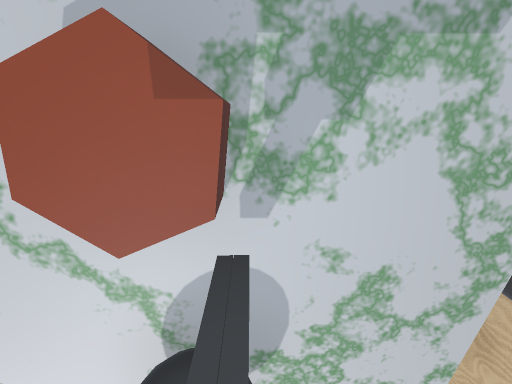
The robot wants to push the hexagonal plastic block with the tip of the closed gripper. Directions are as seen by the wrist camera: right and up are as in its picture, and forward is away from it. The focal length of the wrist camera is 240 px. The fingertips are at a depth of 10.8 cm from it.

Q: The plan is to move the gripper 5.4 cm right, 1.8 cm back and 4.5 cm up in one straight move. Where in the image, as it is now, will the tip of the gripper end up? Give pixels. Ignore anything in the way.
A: (372, 161)

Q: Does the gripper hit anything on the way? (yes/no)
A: no

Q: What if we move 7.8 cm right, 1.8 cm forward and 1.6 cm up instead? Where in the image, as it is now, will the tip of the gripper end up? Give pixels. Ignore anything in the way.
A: (386, 225)

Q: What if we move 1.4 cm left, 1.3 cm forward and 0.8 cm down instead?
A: (208, 273)
